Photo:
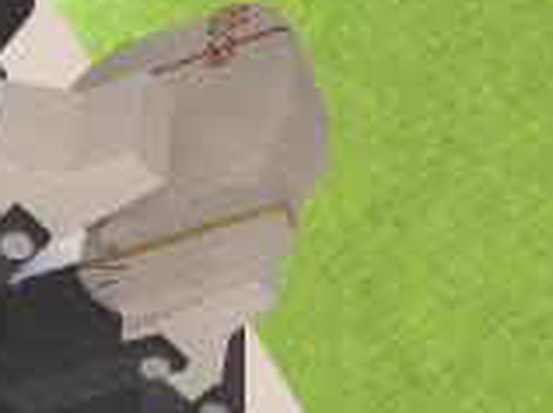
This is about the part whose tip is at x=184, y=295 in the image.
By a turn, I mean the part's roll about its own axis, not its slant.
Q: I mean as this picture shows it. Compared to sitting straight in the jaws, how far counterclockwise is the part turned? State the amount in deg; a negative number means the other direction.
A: -14
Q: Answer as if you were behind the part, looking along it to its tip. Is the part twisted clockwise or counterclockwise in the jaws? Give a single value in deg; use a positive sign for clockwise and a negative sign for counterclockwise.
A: -14
